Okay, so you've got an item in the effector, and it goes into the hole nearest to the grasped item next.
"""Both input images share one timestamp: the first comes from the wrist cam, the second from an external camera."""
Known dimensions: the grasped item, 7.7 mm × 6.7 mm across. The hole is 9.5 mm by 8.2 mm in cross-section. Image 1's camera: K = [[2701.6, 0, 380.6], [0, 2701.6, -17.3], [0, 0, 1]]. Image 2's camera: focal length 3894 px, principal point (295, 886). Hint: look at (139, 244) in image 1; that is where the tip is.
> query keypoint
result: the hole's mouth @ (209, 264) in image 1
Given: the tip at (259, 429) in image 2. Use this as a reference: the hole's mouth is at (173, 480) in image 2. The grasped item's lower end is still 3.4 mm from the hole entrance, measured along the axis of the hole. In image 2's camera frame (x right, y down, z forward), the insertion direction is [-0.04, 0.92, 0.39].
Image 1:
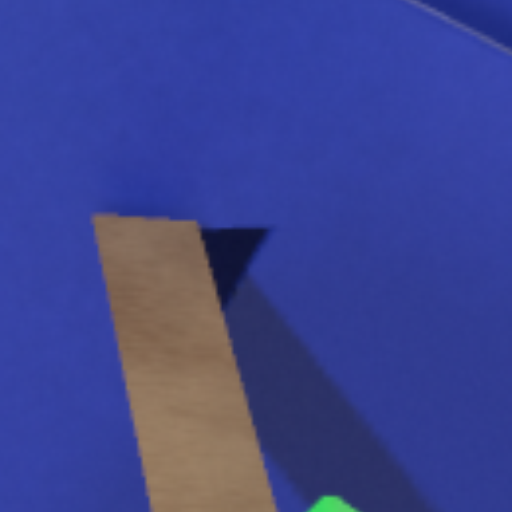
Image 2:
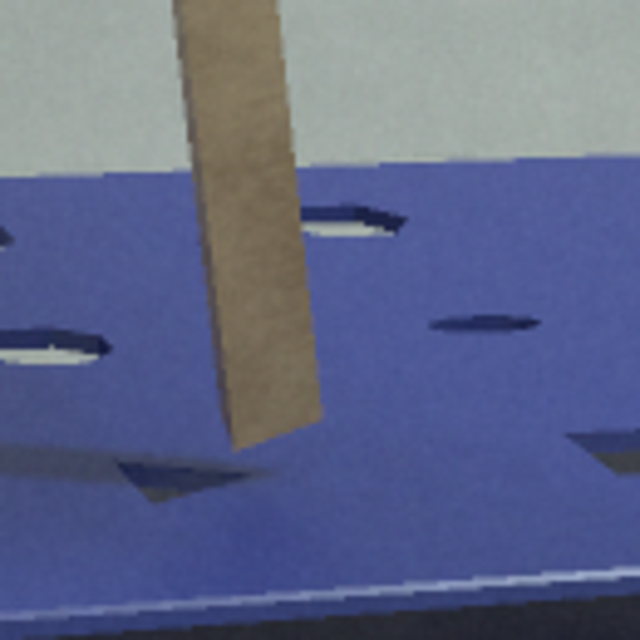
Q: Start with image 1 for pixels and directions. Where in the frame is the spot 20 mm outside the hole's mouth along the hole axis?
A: (209, 393)

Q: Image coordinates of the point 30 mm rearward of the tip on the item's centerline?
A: (193, 476)

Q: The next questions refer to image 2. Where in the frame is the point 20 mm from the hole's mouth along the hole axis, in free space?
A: (181, 193)

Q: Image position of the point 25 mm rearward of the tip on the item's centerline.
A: (218, 73)

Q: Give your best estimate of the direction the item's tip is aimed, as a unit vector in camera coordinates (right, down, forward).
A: [0.10, 0.89, 0.44]

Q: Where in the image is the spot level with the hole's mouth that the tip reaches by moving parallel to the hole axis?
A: (257, 476)

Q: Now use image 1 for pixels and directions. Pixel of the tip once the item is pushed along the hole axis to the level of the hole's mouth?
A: (140, 225)

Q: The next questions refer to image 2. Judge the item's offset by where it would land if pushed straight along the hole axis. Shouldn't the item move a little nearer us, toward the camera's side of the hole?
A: Yes

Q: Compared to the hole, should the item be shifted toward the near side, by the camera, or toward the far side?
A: Toward the near side, 1 mm.

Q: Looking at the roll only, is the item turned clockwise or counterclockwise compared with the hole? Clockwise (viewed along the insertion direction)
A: Clockwise

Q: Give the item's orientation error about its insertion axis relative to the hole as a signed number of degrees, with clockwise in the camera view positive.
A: 10°

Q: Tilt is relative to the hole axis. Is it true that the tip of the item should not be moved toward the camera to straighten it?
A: No

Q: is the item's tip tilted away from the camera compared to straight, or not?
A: yes

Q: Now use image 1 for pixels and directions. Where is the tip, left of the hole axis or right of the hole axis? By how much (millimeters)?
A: Left, 5 mm
